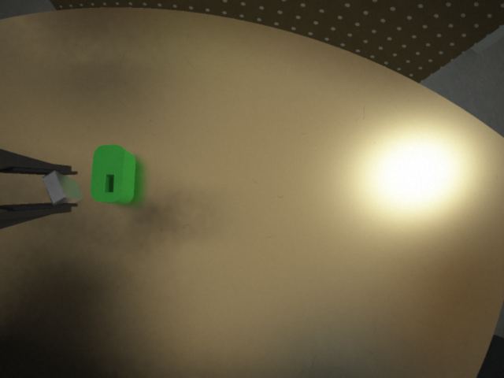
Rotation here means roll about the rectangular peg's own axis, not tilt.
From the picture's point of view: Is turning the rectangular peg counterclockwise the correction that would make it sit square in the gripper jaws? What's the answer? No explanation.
No
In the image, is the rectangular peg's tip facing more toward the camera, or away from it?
Away
